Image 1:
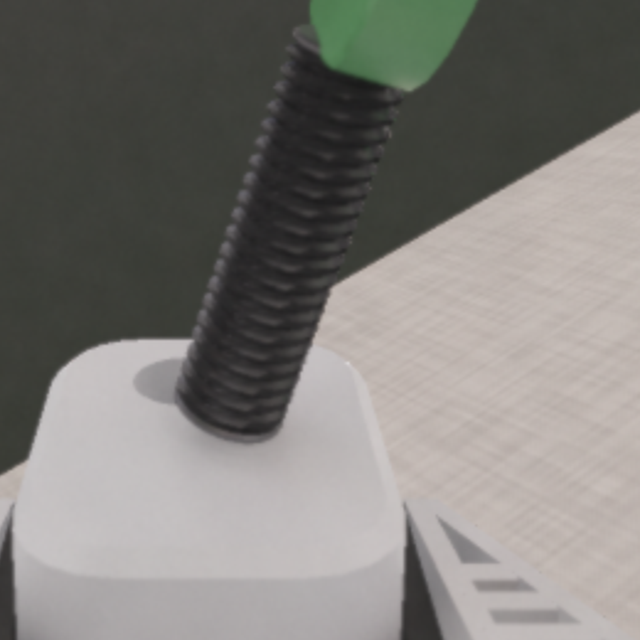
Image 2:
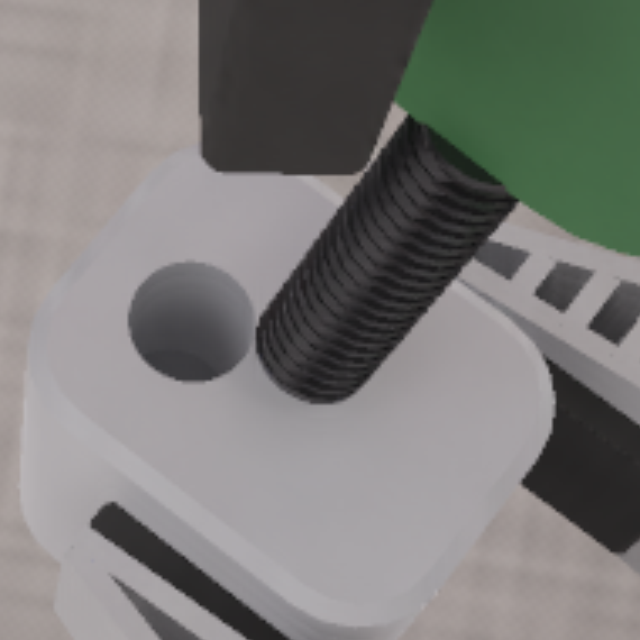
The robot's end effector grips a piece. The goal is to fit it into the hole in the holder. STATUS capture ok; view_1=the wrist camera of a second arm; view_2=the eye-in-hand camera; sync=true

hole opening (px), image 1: (187,380)
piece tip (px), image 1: (226,410)
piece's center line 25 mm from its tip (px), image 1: (345,71)
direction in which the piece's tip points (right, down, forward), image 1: [-0.29, 0.91, 0.30]
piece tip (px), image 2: (310,351)
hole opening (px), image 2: (191,321)
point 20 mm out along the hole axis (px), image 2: (220,210)
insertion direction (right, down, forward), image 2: [-0.01, 0.36, 0.93]
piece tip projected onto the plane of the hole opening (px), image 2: (308,357)
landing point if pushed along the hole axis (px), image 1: (226,427)
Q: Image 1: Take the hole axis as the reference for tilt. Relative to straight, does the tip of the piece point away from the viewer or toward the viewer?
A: away
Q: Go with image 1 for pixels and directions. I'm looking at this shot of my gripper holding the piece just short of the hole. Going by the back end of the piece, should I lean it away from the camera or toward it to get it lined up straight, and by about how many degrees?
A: Away from the camera, 5°
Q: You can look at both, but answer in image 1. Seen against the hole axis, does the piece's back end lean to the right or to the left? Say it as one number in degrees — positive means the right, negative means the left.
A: 17
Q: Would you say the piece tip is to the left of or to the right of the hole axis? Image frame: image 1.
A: right
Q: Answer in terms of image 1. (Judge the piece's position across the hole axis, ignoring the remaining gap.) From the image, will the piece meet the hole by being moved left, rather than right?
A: Yes
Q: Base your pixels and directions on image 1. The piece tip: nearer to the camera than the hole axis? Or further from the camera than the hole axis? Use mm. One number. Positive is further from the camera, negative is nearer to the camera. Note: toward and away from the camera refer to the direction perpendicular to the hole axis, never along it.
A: -7
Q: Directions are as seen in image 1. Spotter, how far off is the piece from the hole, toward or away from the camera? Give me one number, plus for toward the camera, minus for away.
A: +7 mm
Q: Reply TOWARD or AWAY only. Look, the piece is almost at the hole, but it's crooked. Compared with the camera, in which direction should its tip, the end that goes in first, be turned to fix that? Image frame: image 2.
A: AWAY
